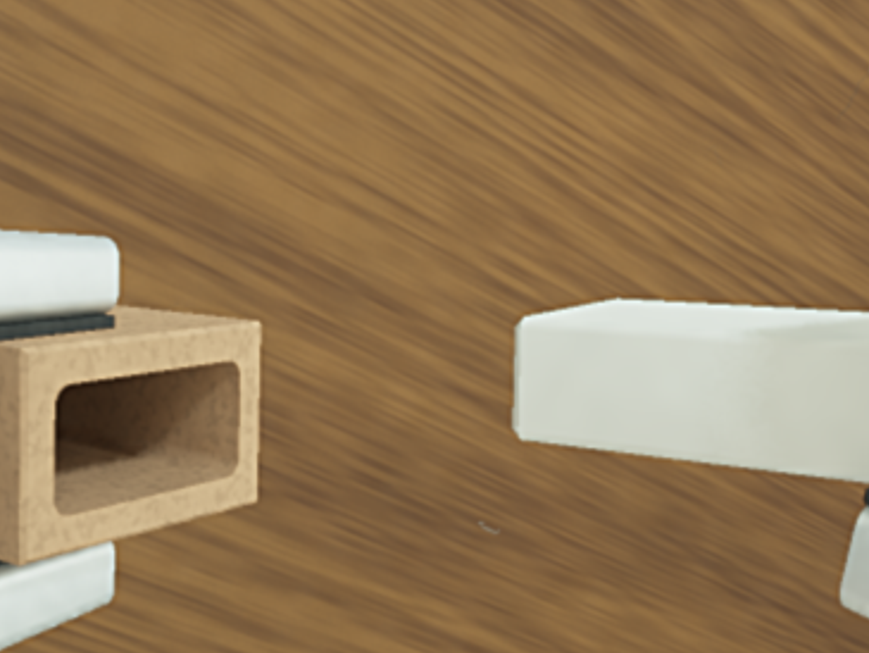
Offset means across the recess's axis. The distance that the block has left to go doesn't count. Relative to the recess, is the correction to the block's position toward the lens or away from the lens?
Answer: Toward the lens

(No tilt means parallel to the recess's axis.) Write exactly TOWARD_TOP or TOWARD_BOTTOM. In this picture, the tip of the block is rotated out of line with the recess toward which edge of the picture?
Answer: TOWARD_BOTTOM

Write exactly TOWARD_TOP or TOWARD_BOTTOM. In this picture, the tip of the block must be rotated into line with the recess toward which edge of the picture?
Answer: TOWARD_TOP

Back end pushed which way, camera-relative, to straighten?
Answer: Toward the camera.

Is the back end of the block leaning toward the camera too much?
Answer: No

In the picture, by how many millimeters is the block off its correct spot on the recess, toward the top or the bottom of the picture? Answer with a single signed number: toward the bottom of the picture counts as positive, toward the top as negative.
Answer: -10 mm
